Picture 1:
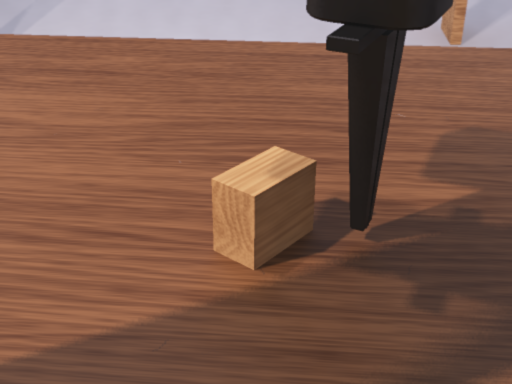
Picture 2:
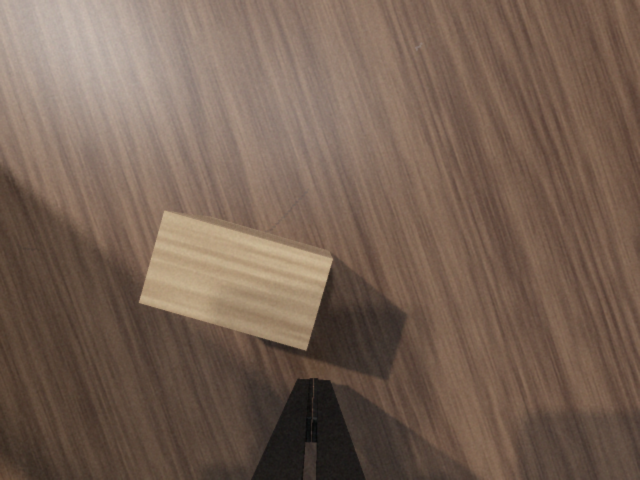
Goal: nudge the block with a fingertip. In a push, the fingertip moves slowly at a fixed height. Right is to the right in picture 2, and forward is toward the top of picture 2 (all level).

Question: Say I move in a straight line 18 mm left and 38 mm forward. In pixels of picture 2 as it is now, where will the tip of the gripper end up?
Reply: [264, 286]

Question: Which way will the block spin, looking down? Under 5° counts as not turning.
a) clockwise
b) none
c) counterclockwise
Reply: c
